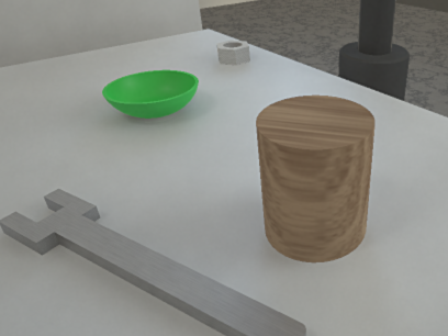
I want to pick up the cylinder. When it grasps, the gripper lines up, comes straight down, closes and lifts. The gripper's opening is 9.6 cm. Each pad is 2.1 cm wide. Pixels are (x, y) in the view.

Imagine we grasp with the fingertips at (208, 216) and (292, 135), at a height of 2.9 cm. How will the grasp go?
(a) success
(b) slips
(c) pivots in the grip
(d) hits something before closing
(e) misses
b
